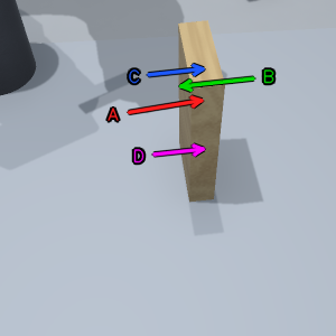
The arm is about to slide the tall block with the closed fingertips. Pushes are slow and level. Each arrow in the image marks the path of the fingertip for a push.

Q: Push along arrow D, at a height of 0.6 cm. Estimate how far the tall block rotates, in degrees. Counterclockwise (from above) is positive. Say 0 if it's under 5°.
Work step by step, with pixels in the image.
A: The push goes from (154, 154) to (202, 149).
In the image, it goes mostly right.
The center of mass is at (197, 119). Projected to the push's height, it's at (196, 165).
The push's line passes above the center of mass.
Pushing right, above the center of mass, turns it clockwise.
Answer: -38
